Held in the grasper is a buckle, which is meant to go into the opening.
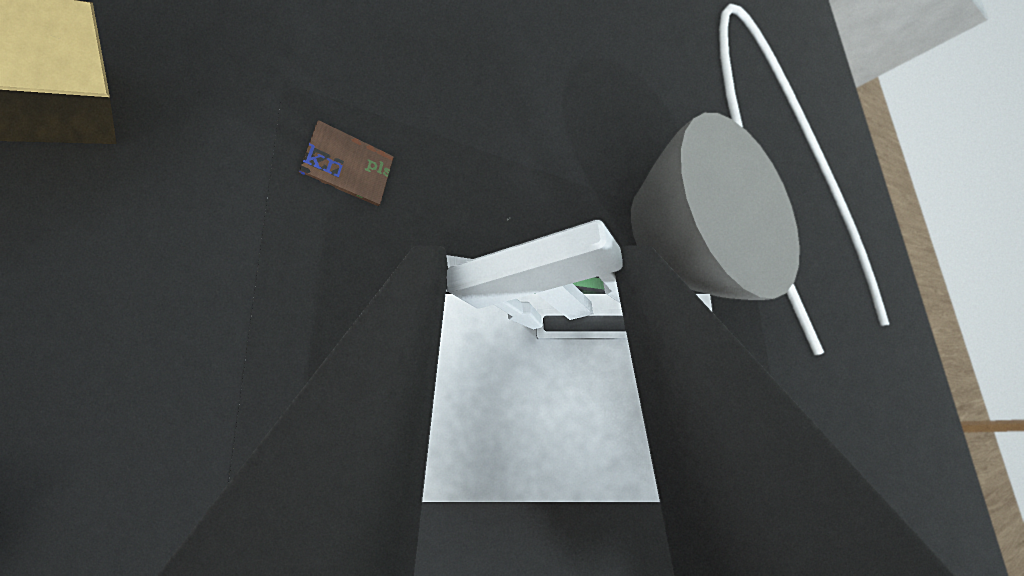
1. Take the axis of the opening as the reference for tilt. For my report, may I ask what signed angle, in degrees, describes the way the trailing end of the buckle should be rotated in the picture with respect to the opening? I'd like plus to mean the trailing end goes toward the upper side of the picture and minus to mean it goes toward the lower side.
-4°
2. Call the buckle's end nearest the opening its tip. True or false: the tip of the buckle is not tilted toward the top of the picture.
True
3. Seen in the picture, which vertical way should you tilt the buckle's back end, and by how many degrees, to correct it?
Down, 4°
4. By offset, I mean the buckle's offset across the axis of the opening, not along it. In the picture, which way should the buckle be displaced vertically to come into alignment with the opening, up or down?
Down
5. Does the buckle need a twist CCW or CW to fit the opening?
It needs a 6° twist CW.
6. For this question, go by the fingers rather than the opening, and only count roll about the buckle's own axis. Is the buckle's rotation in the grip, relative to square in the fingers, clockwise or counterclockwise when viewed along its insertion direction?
Counterclockwise
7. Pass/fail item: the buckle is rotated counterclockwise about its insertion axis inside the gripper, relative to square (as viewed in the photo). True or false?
True
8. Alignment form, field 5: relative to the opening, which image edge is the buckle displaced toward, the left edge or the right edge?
Left edge
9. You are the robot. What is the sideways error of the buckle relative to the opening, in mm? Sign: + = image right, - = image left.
-8.3 mm
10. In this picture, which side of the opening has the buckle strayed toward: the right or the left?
It has strayed toward the left.
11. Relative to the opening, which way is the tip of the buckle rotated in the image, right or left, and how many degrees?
Right, 28 degrees
